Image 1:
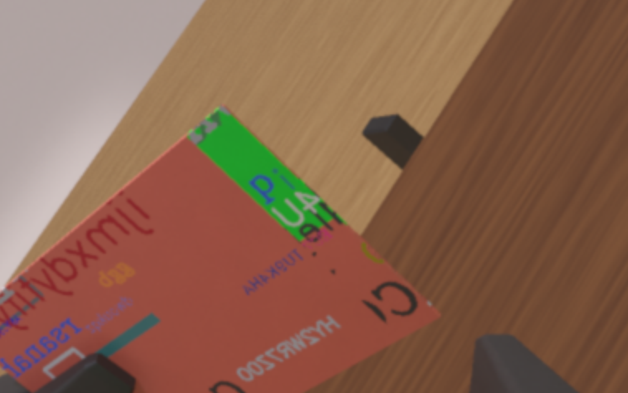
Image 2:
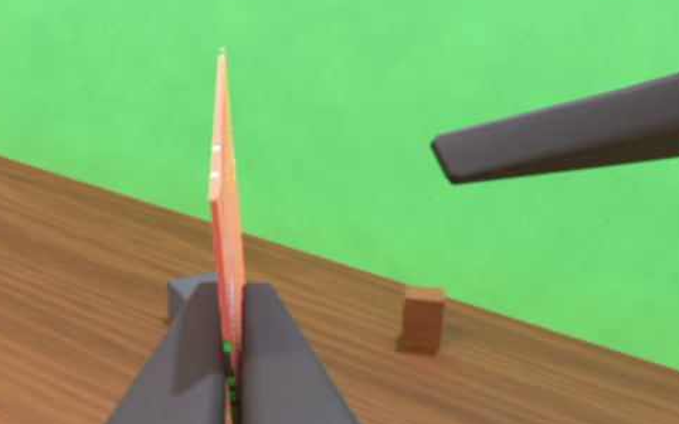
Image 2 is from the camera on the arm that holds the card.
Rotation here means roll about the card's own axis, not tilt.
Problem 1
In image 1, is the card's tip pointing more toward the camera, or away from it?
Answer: Toward
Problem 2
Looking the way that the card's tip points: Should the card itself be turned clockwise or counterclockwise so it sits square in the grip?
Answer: Clockwise
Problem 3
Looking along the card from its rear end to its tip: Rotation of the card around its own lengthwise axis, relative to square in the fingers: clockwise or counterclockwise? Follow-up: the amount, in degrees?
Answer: 5° counterclockwise
